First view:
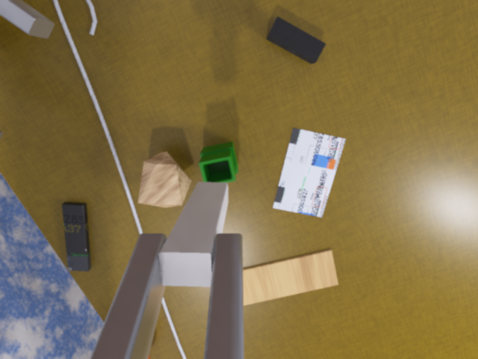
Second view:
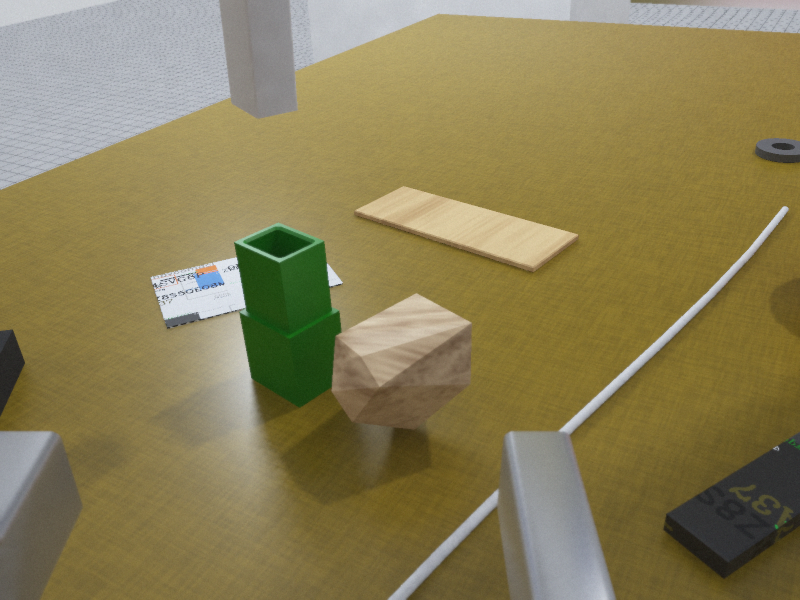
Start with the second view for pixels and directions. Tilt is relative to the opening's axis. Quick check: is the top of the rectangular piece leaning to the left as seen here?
No.
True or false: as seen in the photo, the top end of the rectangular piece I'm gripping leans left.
False
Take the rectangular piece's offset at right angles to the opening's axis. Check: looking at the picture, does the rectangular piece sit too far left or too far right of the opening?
Too far right
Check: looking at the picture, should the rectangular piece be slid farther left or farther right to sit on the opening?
Farther left
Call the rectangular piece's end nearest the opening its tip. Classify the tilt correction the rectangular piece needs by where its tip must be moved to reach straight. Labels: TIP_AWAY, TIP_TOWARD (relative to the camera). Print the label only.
TIP_TOWARD
